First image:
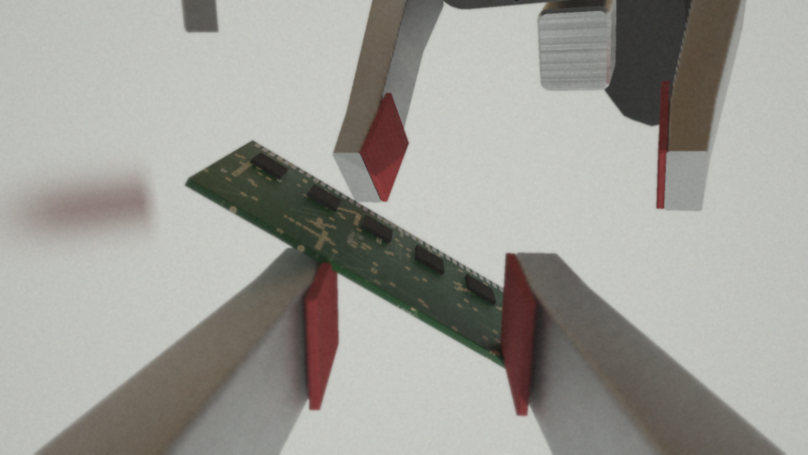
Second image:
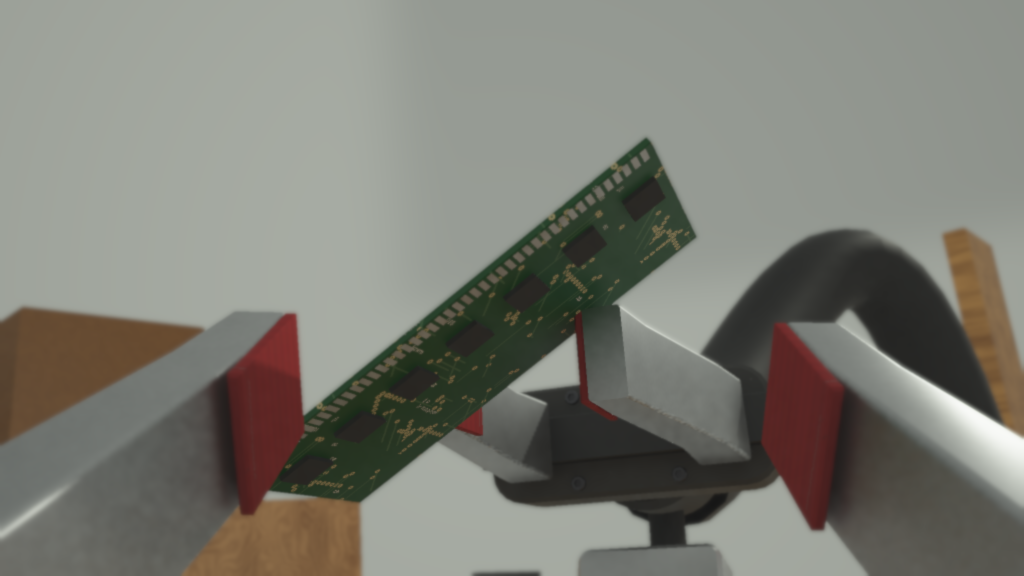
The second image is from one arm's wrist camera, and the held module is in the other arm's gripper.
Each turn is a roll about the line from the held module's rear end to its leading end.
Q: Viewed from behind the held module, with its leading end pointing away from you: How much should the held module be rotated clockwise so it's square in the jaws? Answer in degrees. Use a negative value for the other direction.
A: -31
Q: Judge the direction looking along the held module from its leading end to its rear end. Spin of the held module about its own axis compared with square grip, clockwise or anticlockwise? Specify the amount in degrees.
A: 31° anticlockwise
